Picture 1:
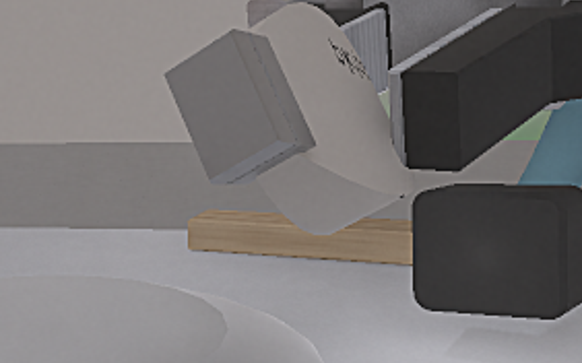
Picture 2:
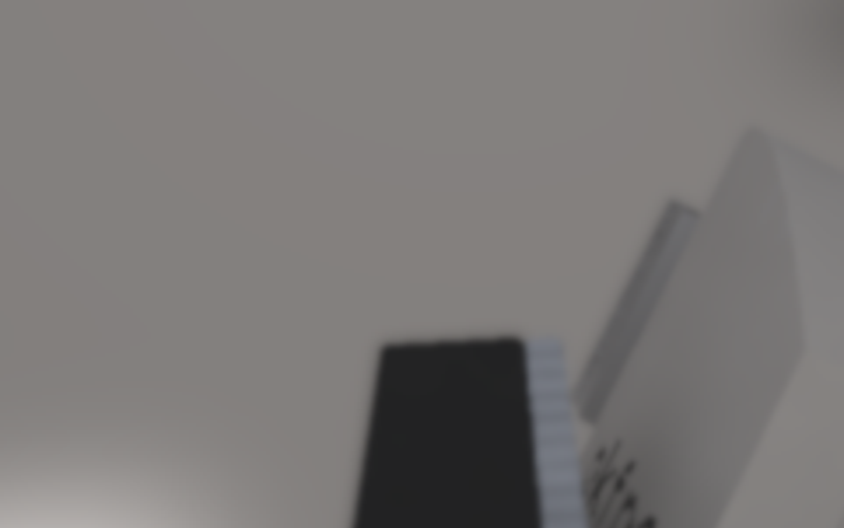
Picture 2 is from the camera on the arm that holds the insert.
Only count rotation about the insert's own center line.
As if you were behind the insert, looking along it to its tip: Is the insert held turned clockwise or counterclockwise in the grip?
clockwise
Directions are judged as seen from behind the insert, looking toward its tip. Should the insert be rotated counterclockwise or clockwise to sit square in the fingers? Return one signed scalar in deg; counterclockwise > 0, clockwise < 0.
+31
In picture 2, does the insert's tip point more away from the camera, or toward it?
away
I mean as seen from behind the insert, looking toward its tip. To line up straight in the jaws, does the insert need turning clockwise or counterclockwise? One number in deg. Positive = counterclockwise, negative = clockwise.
+31
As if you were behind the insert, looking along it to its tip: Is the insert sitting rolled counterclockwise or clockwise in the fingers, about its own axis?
clockwise
